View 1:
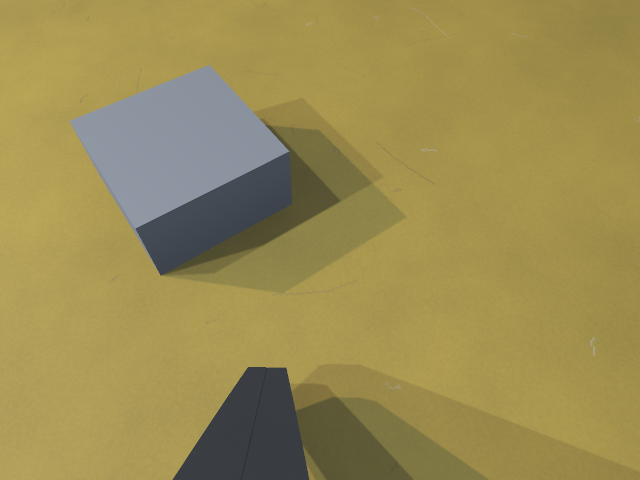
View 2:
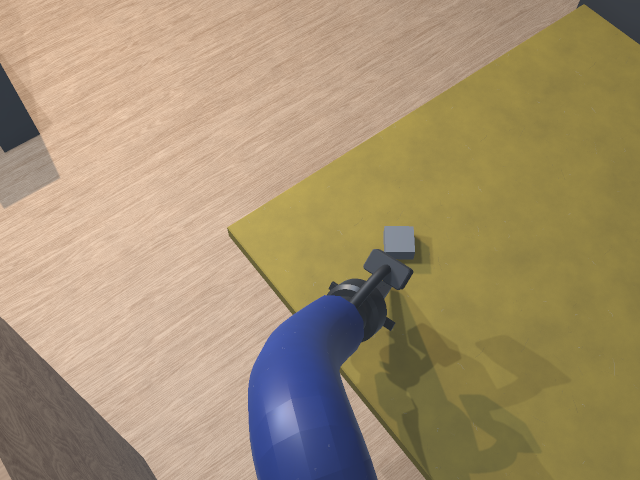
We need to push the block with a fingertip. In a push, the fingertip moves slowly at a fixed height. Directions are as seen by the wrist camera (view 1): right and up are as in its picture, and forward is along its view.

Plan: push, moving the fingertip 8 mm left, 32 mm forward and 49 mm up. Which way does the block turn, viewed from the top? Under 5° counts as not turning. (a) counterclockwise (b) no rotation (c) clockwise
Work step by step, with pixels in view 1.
The push goes from (268, 385) to (254, 183).
In view 1, it goes mostly up.
The center of mass is at (186, 164). Projected to the push's height, it's at (188, 171).
The push's line passes right of the center of mass.
Pushing up, right of the center of mass, turns it counterclockwise.
Answer: a
